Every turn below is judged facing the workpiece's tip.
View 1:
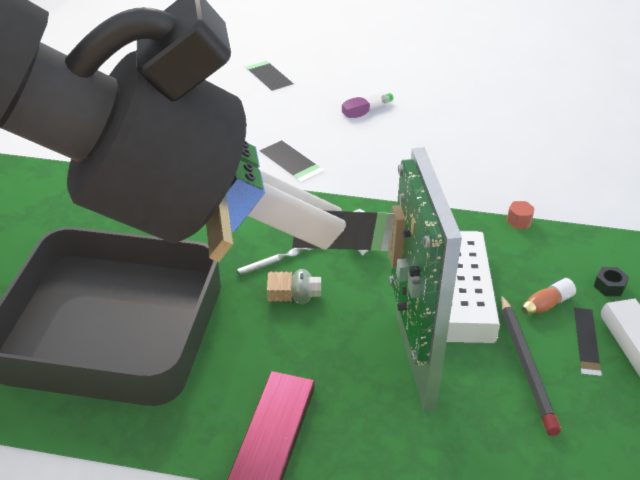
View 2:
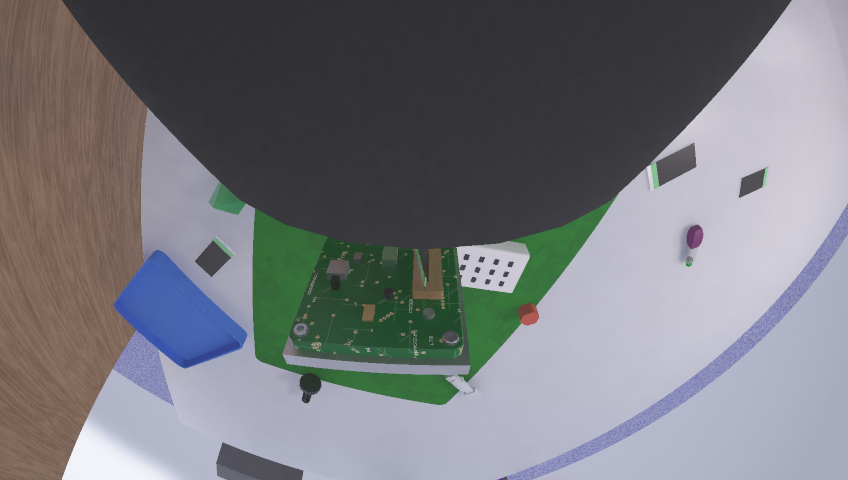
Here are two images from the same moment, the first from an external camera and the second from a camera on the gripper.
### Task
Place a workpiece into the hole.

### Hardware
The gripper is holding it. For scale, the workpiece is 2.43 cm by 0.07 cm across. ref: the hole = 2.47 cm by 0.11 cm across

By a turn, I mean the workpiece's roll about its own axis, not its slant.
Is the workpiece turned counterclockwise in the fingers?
No
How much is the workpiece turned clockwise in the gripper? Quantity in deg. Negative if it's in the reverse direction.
11
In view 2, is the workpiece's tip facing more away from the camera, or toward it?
Away
